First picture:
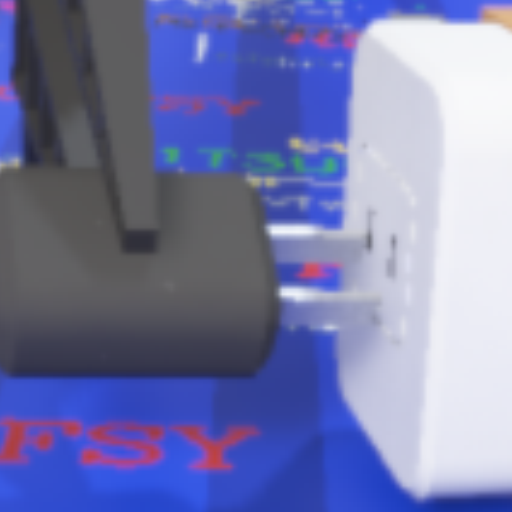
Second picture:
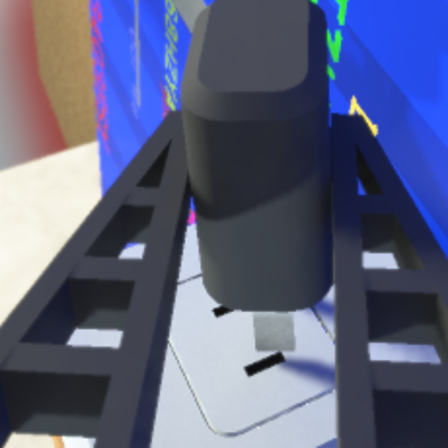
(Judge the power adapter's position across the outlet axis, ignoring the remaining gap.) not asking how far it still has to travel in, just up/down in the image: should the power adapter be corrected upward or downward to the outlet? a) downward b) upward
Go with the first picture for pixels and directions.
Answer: b

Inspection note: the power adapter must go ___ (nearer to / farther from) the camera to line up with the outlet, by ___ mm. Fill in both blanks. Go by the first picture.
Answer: Nearer to, 1.8 mm

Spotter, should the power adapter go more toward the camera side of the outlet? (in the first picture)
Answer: Yes

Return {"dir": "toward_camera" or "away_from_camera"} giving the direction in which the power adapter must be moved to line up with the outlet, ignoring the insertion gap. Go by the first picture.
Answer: {"dir": "toward_camera"}

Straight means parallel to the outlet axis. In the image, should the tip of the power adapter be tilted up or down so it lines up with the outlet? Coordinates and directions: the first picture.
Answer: up

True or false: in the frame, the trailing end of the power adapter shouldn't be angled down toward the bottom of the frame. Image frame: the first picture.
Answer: False
